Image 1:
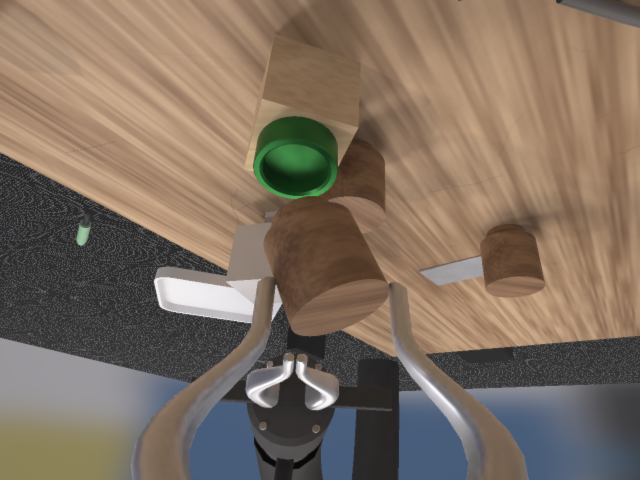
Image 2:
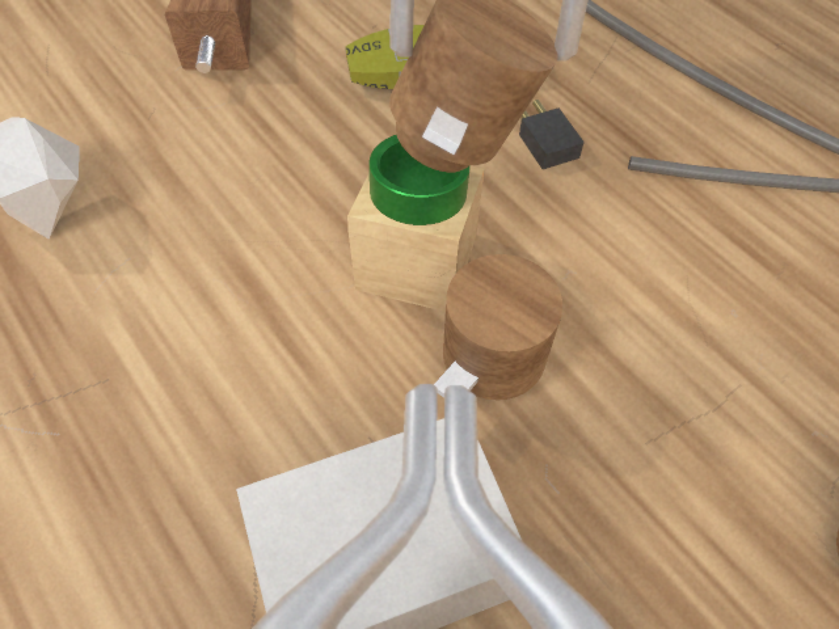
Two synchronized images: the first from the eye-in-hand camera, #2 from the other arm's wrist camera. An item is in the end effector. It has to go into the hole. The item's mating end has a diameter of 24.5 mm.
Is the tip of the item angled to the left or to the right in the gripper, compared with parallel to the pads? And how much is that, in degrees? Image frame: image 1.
left, 22°

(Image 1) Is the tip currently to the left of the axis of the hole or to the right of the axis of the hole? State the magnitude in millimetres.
right, 4 mm

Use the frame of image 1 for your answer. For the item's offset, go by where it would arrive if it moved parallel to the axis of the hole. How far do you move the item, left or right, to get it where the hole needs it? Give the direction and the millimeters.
4 mm left

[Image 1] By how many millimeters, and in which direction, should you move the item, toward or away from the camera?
9 mm toward the camera
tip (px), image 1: (301, 218)
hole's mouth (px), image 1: (295, 171)
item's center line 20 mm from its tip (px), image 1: (320, 261)
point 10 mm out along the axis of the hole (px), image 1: (293, 192)
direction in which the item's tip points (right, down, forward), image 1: [-0.34, -0.77, 0.54]
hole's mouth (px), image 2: (419, 161)
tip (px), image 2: (433, 142)
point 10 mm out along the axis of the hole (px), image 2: (421, 135)
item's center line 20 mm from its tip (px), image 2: (465, 87)
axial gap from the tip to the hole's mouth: 14 mm
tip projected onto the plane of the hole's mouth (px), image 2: (430, 181)
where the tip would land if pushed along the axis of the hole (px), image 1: (304, 189)
